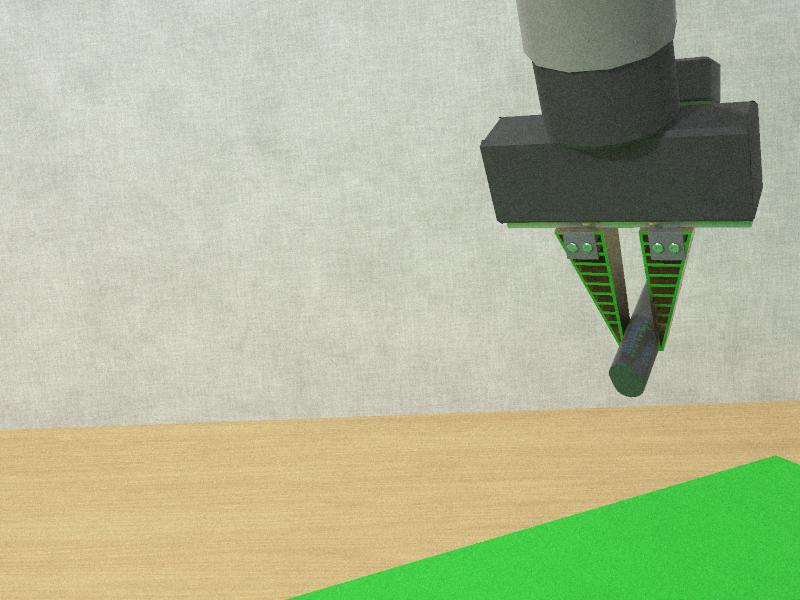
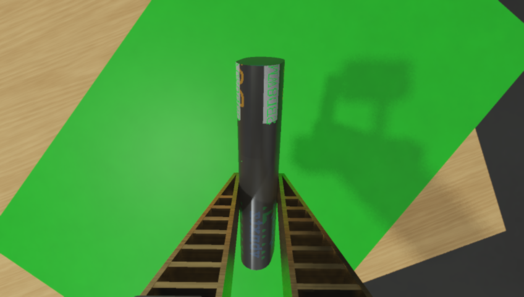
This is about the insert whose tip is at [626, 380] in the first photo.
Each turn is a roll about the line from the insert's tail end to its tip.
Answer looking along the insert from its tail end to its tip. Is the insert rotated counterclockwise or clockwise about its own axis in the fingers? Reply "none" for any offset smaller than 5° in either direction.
clockwise
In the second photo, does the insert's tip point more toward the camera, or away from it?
away
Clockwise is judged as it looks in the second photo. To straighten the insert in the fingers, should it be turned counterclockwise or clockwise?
counterclockwise
